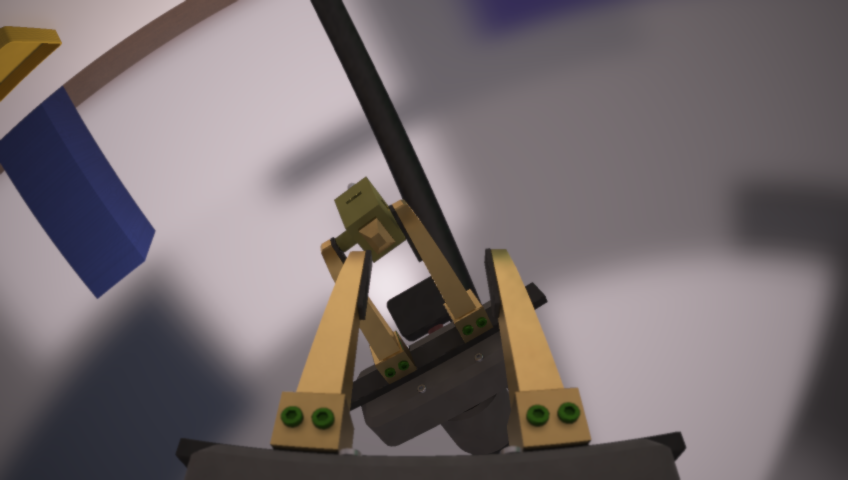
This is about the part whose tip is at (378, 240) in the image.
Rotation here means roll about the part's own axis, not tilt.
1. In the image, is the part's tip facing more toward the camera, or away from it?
Toward

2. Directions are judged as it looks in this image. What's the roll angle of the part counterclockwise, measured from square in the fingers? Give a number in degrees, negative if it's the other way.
+8
